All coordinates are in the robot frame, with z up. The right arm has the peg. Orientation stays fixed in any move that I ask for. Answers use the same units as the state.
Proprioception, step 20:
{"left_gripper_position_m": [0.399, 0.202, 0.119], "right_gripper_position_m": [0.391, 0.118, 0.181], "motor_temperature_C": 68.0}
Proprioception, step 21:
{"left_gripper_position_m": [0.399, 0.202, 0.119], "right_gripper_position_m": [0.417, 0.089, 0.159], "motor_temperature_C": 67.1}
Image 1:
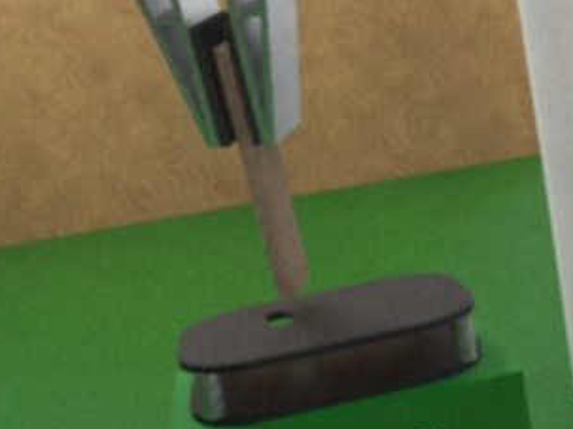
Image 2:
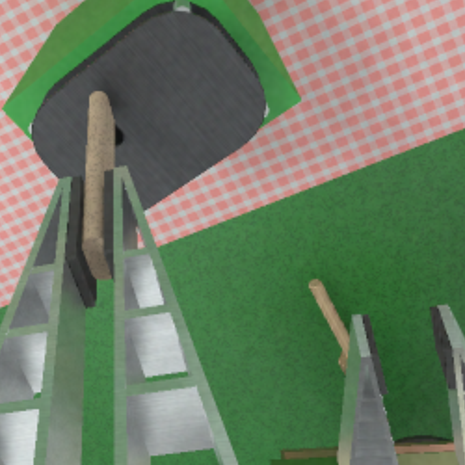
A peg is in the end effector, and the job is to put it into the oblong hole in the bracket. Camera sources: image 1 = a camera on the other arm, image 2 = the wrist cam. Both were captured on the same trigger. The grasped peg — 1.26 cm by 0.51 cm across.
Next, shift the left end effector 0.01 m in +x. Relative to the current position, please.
[0.010, 0.000, 0.000]
